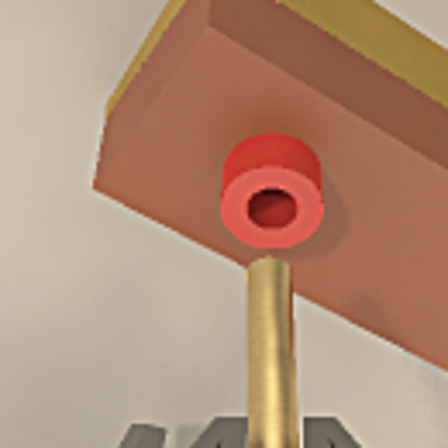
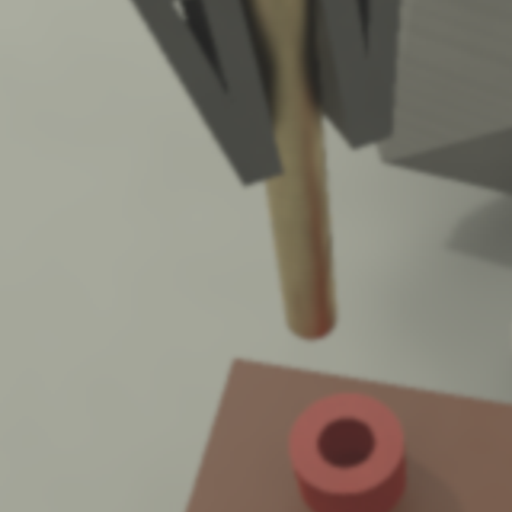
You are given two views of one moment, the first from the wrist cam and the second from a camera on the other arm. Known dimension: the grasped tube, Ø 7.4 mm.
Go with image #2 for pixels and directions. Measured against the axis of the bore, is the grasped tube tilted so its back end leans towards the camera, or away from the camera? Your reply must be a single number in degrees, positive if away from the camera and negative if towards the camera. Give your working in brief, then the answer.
If it were straight, the grasped tube would be seen about 39° from end-on
It's seen about 33° from end-on
Its back end leans 39 - 33 = 6° towards the camera, so its tip points away from the camera
So: -6
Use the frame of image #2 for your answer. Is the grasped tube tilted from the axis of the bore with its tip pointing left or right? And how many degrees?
3° left
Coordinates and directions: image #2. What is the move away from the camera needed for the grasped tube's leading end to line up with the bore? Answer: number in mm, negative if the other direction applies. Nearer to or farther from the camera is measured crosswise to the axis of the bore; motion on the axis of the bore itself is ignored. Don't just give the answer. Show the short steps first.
Image #2: tip at [311, 316], bore at [346, 442]
Image #1: tip at [268, 273], bore at [272, 209]
Let g be the gap along the axis, d the offset away from image #2's camera, and s the offset to the right in image #2
s ≈ -1.6 mm
In image #2 it looks 17.7 mm out along the axis: 0.55 g + 0.84 d + 0.01 s = 17.7
In image #1 it looks 10.2 mm out along the axis: 0.61 g - 0.78 d + 0.16 s = 10.2
Solving: g = 24.0 mm, d = 5.4 mm
So: -5.4
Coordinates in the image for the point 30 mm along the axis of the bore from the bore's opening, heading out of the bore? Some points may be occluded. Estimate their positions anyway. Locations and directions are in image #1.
[271, 324]
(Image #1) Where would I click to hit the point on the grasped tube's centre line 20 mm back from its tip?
[271, 372]
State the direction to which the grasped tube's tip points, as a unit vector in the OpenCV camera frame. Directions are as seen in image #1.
[-0.02, -0.78, 0.63]
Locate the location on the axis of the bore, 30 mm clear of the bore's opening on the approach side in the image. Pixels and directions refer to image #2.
[323, 317]
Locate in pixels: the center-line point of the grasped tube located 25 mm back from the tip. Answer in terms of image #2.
[297, 195]
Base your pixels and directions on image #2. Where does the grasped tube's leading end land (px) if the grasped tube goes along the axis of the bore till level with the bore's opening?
[330, 416]
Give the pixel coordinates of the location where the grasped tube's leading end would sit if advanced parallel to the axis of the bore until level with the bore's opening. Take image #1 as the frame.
[269, 183]
